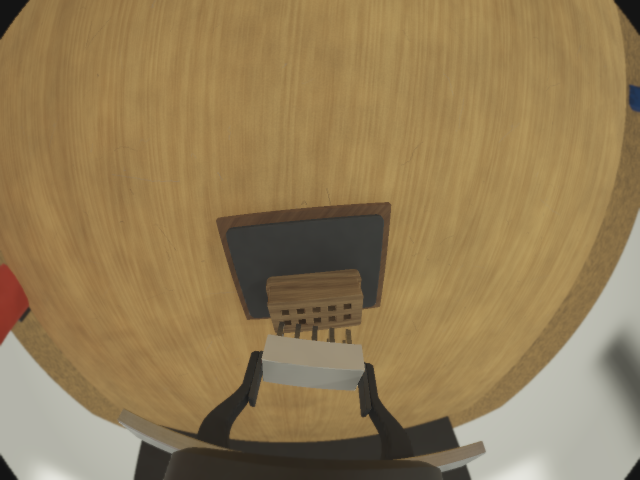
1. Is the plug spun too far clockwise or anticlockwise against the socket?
clockwise
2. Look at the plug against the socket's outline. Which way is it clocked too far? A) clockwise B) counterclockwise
A
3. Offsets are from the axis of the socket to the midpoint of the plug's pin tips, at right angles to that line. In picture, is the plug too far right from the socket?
No
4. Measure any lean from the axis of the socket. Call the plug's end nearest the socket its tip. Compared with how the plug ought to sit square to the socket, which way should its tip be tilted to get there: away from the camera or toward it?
Toward it
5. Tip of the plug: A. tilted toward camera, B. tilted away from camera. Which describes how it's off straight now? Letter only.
B
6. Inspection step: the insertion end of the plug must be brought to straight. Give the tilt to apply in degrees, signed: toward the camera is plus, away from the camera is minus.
5°
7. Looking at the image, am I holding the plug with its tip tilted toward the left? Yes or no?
No
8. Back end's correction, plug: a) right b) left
a
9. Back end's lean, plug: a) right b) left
b
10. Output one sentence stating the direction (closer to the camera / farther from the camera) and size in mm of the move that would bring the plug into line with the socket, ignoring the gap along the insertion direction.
Move it 1.3 mm closer to the camera.
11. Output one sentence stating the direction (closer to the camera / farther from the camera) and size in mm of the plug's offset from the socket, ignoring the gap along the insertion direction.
The plug is 1.3 mm farther from the camera.
